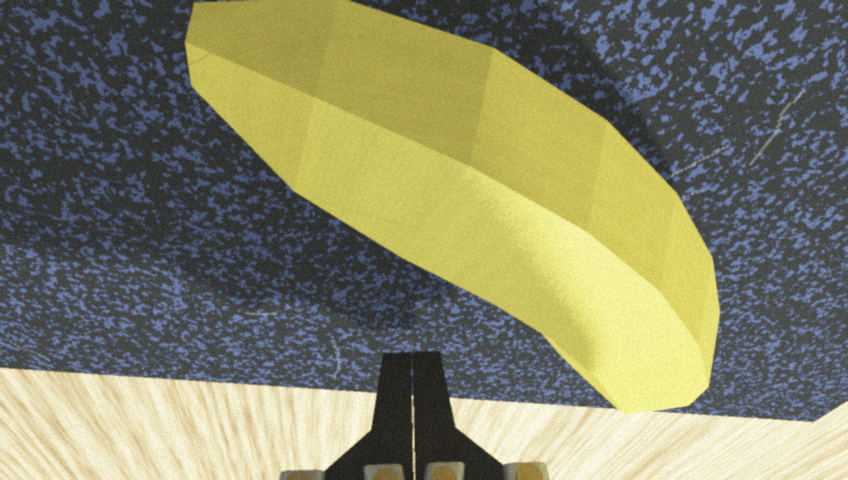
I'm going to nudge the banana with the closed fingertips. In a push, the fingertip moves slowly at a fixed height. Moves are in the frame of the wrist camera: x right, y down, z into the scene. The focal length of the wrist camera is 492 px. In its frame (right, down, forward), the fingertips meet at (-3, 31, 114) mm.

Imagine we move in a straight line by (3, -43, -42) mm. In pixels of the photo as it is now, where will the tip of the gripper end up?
(427, 154)

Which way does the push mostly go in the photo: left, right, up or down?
up

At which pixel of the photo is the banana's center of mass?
(555, 255)

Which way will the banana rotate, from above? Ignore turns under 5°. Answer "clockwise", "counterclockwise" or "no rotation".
clockwise

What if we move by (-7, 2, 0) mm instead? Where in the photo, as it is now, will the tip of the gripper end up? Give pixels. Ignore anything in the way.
(380, 381)

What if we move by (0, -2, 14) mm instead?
(413, 349)

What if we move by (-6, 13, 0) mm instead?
(385, 427)

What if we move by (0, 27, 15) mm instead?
(413, 460)
